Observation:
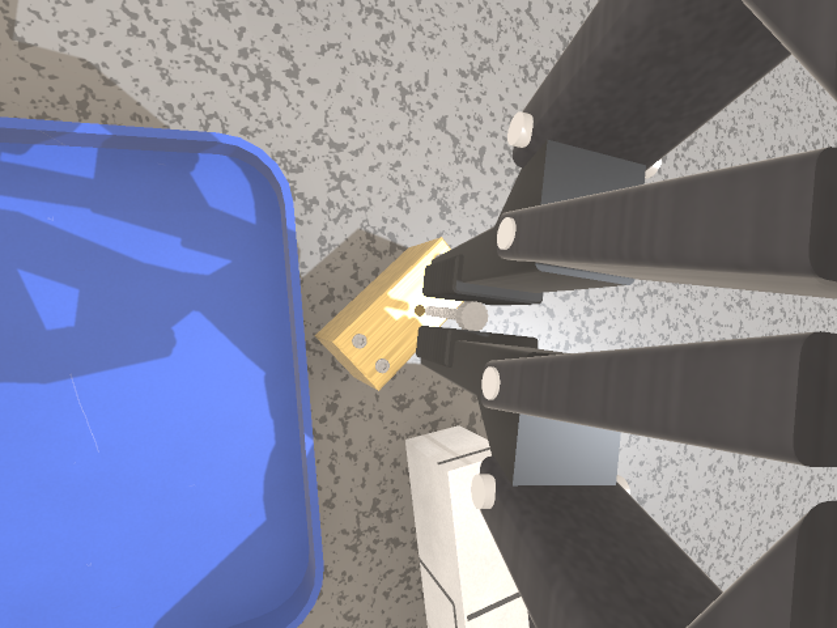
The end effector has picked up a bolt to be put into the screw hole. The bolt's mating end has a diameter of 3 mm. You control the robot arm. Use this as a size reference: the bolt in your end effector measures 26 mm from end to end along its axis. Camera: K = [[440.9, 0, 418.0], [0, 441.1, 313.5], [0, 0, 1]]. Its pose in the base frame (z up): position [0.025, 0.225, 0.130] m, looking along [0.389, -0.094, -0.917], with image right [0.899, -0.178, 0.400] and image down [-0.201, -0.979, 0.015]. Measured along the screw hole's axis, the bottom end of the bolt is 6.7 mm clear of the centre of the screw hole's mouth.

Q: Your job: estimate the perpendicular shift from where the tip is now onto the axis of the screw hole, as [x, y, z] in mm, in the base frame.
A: [0.0, 0.1, 0.0]
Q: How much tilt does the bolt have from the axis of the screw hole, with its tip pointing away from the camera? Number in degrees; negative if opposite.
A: 1
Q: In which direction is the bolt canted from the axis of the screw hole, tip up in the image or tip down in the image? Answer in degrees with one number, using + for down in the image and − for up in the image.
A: -2
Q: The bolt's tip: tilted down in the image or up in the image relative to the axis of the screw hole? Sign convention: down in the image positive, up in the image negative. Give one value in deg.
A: -2
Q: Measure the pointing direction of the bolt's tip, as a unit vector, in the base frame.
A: [0.03, 0.04, -1.00]
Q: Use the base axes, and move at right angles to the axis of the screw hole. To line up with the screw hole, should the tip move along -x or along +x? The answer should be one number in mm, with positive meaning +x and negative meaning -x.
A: 0
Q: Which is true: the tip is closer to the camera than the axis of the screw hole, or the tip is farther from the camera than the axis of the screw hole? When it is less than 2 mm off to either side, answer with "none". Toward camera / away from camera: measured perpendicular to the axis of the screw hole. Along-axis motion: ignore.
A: none
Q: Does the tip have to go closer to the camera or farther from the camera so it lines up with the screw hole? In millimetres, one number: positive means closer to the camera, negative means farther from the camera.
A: 0
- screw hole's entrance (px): (419, 310)
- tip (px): (429, 310)
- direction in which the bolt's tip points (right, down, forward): [-0.38, -0.06, 0.92]
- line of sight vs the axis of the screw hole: 24°
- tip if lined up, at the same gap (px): (429, 310)
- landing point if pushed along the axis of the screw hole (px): (419, 310)
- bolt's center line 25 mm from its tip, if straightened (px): (474, 311)
